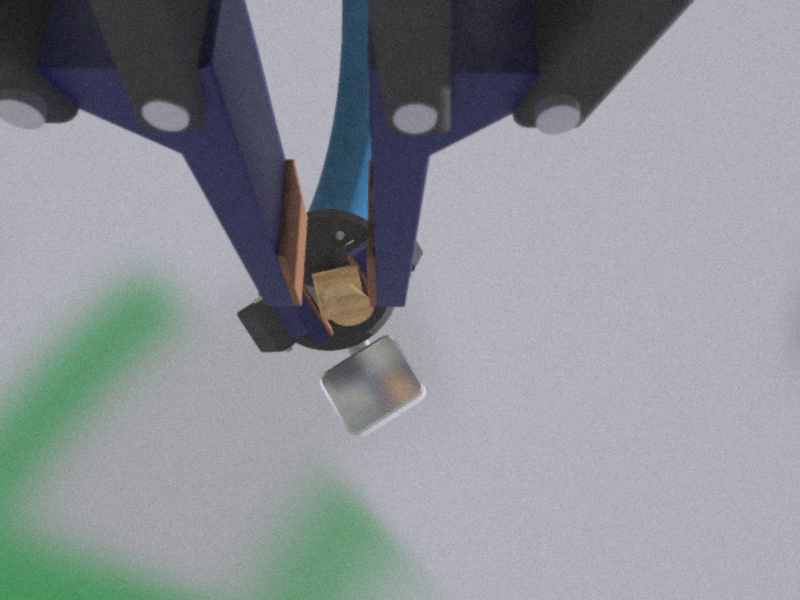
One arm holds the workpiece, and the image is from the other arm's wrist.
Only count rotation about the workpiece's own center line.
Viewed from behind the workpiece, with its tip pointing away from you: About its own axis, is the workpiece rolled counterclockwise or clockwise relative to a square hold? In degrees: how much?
counterclockwise, 19°
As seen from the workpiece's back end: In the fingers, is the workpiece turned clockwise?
no
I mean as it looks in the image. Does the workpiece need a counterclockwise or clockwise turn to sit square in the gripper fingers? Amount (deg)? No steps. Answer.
counterclockwise, 19°
